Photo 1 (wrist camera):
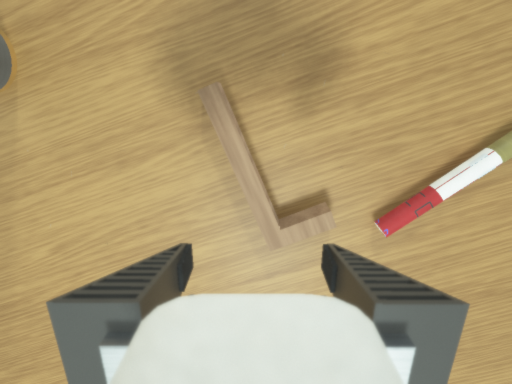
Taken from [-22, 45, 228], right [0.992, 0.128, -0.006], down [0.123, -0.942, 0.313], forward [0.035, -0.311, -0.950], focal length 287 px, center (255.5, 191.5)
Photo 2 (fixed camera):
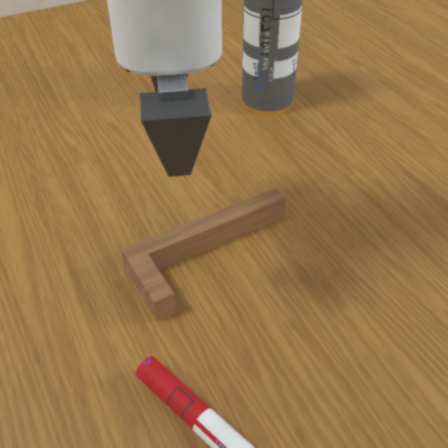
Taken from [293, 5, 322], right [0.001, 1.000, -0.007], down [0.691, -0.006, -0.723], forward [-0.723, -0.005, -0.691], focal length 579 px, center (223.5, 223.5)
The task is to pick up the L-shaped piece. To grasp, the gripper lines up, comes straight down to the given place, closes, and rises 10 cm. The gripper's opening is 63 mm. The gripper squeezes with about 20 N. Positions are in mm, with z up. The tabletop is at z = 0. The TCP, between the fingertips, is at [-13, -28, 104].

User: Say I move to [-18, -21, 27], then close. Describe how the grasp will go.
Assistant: The fingers miss it, and close on air.

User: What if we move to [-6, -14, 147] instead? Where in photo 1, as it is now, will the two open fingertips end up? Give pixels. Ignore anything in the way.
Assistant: [189, 287] and [377, 287]

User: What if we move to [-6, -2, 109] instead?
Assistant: [209, 211] and [350, 211]
